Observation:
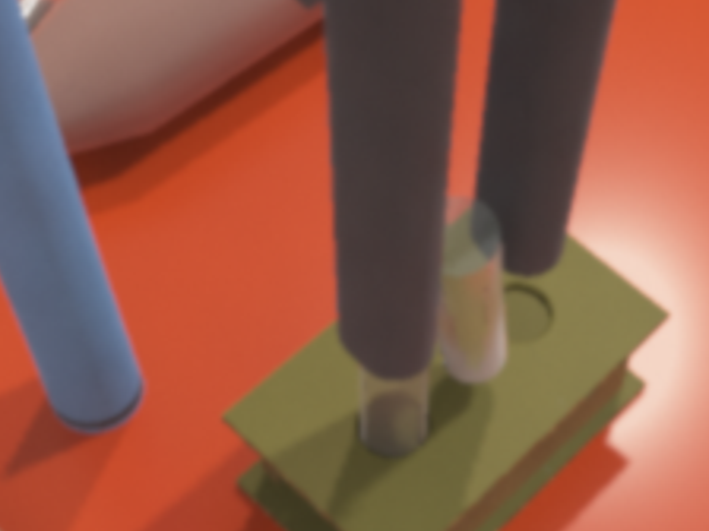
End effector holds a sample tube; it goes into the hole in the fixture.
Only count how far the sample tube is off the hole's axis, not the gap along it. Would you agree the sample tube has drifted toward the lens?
Yes
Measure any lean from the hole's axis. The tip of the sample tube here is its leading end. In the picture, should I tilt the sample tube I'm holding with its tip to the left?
Yes
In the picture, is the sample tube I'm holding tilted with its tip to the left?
No
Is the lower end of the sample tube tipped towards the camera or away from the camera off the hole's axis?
away
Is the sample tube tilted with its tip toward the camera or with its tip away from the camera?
It's tilted 15° with its tip away from the camera.
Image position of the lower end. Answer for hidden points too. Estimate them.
(473,353)
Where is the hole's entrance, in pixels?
(517,312)
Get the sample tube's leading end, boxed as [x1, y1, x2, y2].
[444, 325, 503, 381]
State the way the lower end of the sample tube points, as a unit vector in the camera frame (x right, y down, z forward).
[0.02, 0.27, 0.96]
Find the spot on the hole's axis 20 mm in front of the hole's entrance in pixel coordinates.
(530,226)
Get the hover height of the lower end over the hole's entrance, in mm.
5.0 mm
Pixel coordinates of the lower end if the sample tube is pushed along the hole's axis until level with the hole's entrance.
(471,372)
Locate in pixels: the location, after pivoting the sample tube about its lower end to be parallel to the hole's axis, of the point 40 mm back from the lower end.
(495,160)
